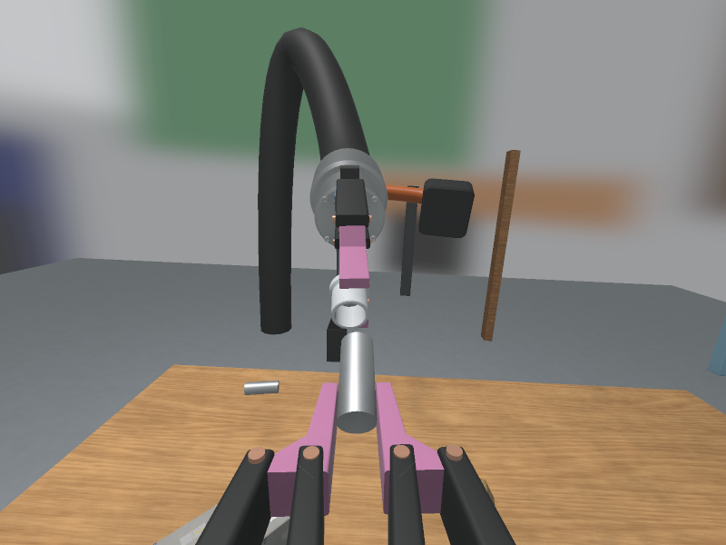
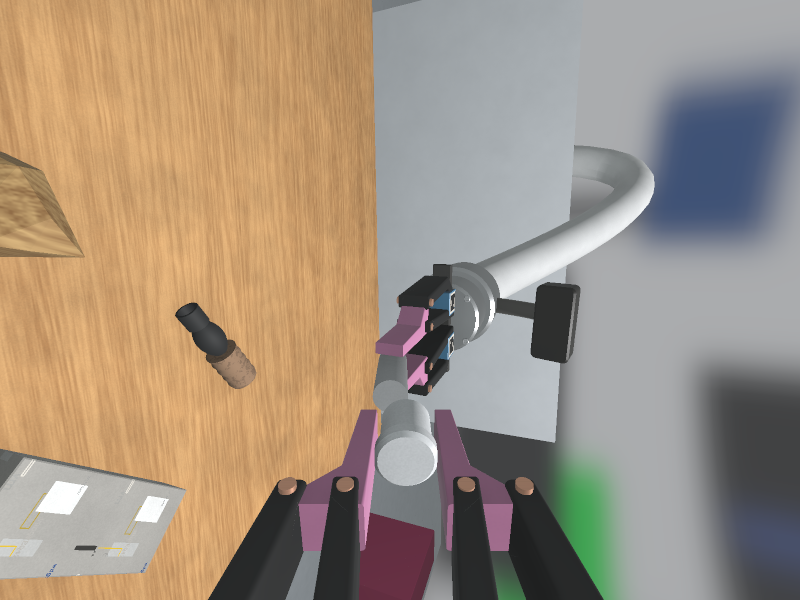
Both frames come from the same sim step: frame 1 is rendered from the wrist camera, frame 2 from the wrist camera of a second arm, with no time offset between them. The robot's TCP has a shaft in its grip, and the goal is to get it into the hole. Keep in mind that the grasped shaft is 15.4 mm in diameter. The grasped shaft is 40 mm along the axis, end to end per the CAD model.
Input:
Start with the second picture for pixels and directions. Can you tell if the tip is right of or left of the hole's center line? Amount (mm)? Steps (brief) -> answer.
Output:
Tip at (390, 396), hole at (405, 419)
Gap along the axis ≈ 12.7 mm
Pushed straight in, it lands at (389, 413)
Its miss has a component of 17.0 px left
Scale that way ≈ 2.5 px/mm
Offset = 17.0 / 2.5 = 6.8 mm
So: 6.8 mm left

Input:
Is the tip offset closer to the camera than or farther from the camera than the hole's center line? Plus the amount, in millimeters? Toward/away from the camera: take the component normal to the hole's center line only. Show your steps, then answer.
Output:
The second picture: tip at (390, 396), hole at (405, 419)
The first picture: tip at (357, 343), hole at (350, 315)
Let g be the gap along the axis, d the offset away from the second picture's camera, and s the offset to the right in the second picture
s ≈ -6.8 mm
In the second picture it looks 9.5 mm out along the axis: 0.56 g - 0.83 d - 0.03 s = 9.5
In the first picture it looks 13.4 mm out along the axis: 0.66 g + 0.02 d - 0.75 s = 13.4
Solving: g = 12.7 mm, d = -2.7 mm
So: 2.7 mm closer

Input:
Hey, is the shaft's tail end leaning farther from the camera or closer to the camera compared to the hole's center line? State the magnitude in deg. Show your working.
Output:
Tip at (390, 396)
30 mm back along its center line: (392, 368)
If it were straight, that would be at (392, 366)
The difference has a component of 2.3 px farther from the camera
At about 1.77 px/mm, that's 2.3 / 1.77 = 1.3 mm
Its tail end leans asin(1.3 / 30) = 2° that way, so its tip points closer to the camera
So: 2° farther

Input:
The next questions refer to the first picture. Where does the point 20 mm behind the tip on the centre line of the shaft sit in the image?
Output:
(356, 378)

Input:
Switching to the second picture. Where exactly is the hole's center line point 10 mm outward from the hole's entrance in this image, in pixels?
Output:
(405, 406)

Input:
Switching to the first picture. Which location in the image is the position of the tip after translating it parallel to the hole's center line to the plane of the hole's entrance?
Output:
(356, 325)
